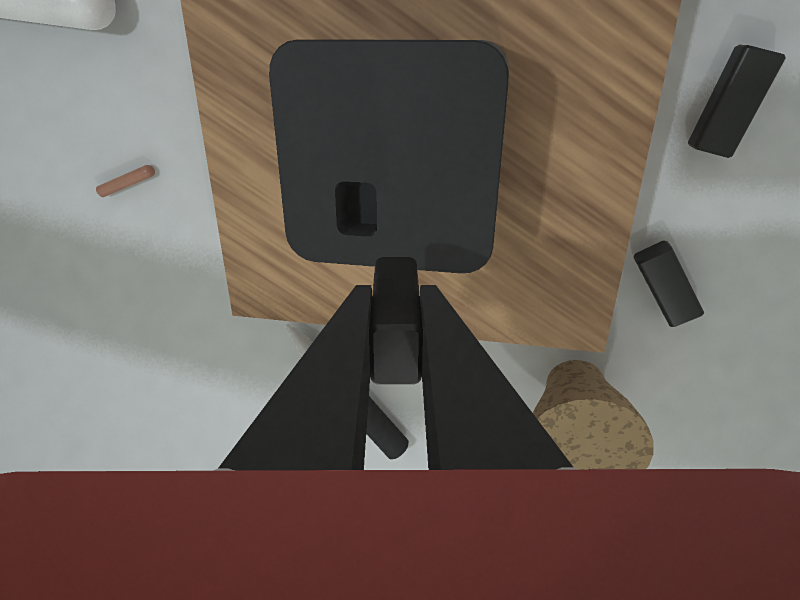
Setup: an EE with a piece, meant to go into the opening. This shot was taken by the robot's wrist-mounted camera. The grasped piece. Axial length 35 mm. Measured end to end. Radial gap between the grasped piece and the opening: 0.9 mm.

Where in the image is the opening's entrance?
x=356, y=209
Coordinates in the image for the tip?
x=395, y=281
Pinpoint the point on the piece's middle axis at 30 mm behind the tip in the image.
x=396, y=345
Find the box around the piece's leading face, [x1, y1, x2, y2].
[378, 259, 413, 303]
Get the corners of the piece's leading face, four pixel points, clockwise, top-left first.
x=378, y=259, x=413, y=259, x=412, y=303, x=379, y=303
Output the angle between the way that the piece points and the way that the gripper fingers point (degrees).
0°
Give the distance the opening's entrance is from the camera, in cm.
15.0 cm
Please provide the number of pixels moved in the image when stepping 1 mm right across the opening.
3.4
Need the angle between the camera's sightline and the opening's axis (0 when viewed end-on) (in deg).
23°
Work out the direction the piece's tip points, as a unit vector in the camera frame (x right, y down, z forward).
[-0.01, -0.46, 0.89]
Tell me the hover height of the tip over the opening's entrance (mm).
22.2 mm
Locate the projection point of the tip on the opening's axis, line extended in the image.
x=333, y=235
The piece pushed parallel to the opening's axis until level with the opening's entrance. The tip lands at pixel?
x=410, y=250
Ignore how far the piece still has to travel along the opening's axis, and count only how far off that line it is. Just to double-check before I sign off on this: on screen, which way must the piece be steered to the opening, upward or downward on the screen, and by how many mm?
Upward, 11.3 mm
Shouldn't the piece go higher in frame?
Yes
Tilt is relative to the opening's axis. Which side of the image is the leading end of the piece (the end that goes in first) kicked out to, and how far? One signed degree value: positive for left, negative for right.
11°
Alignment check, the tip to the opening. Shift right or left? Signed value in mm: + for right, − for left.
-16.0
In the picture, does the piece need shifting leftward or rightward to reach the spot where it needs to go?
It needs shifting leftward.
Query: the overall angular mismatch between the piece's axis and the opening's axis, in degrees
11°
